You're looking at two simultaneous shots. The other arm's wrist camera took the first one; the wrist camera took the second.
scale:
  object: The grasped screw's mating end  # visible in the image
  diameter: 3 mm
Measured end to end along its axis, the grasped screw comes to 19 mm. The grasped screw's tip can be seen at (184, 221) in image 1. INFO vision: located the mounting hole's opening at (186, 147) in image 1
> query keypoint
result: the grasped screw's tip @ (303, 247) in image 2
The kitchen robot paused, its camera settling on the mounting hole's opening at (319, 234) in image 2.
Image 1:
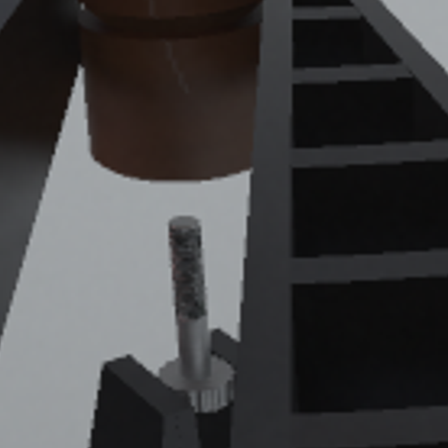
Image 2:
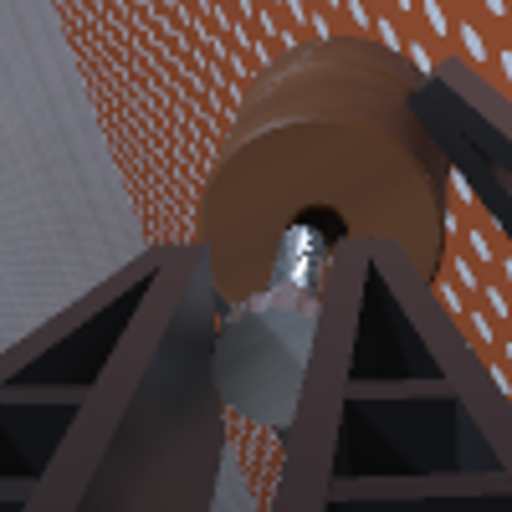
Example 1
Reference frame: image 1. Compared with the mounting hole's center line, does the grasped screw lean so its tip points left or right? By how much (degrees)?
right, 1°

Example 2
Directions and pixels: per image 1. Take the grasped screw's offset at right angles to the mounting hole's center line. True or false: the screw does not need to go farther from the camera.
True

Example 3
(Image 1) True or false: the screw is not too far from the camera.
False
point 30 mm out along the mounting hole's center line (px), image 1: (212, 421)
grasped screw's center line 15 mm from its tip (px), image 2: (283, 337)
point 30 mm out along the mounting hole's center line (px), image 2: (273, 420)
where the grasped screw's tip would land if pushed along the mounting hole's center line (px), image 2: (314, 205)
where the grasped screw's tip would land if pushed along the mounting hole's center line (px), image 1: (176, 140)

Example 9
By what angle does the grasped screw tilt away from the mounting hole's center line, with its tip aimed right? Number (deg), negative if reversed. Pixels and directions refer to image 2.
-1
